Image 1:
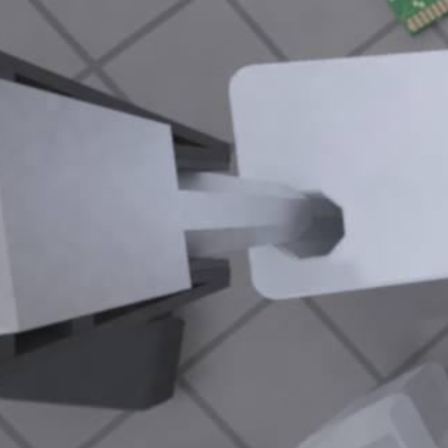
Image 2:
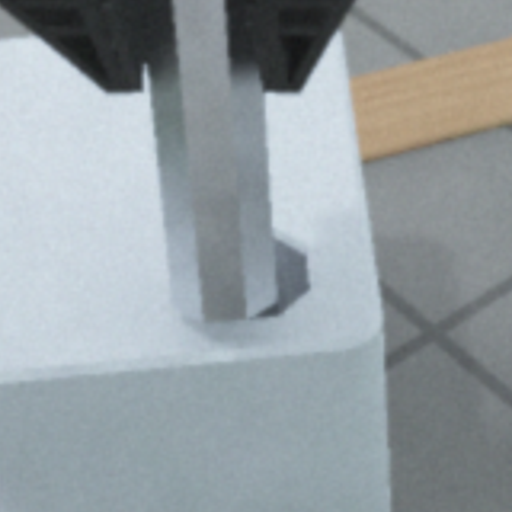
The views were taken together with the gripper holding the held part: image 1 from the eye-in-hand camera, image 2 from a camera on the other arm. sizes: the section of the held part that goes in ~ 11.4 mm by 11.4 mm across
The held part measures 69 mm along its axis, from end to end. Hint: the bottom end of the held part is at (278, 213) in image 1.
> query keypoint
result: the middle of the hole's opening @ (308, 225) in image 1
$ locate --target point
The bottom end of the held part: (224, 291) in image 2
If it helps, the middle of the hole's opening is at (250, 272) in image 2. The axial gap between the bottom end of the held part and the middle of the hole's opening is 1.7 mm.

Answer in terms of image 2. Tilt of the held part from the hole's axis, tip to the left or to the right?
Left
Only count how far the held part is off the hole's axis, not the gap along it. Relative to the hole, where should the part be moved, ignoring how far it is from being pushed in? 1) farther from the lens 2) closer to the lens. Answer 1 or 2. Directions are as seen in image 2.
1
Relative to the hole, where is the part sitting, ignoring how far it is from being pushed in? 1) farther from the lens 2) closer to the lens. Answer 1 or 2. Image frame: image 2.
2
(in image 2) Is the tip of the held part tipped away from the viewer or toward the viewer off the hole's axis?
Toward
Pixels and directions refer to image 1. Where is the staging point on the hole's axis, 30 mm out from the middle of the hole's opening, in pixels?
(183, 227)
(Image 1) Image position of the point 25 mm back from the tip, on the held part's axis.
(207, 214)
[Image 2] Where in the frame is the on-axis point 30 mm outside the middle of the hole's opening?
(222, 56)
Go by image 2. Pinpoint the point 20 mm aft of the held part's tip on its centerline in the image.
(211, 129)
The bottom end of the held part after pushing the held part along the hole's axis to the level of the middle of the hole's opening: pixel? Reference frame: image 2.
(226, 302)
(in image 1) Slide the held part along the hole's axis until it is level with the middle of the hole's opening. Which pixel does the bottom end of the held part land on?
(283, 214)
